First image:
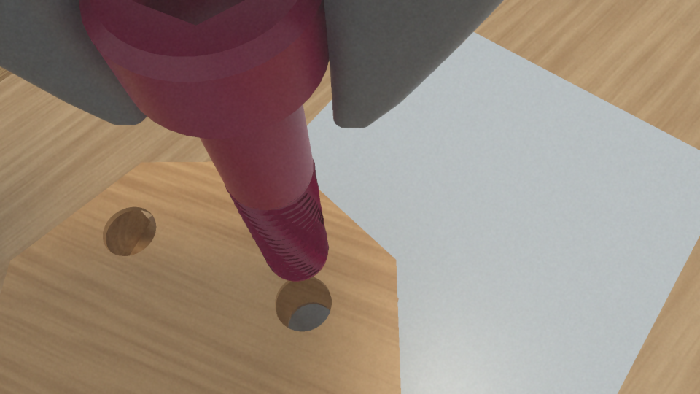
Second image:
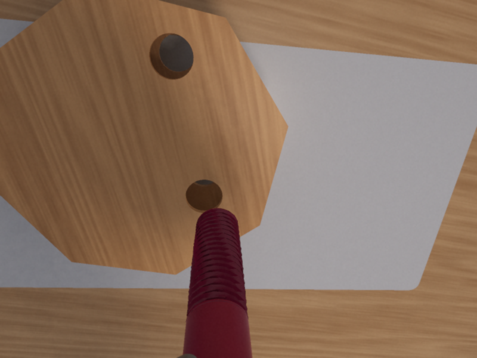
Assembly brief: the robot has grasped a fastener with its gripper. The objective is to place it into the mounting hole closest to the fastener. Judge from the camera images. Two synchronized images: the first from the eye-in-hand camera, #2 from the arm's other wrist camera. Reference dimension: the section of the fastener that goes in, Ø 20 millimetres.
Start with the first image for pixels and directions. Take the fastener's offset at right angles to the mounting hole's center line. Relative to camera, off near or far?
Far
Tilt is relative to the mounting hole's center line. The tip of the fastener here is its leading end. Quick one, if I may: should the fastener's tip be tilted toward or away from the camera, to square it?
Toward
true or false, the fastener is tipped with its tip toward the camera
false
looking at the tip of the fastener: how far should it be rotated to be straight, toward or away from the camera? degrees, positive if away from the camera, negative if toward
-2°
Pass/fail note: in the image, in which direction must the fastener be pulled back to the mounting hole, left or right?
Left
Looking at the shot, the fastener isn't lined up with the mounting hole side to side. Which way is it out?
Right
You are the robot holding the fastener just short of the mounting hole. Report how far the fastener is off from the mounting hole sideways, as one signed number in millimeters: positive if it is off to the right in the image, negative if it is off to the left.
+4 mm
